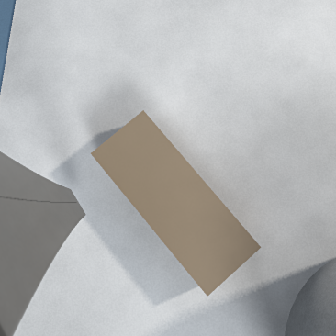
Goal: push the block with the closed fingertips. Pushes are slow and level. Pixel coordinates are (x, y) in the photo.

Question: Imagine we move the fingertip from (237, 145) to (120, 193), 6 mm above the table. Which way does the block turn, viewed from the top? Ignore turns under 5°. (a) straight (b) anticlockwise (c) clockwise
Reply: b

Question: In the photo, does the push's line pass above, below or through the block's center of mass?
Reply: Above it

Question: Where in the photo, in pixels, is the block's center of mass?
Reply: (174, 199)

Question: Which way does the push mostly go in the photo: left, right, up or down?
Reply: left
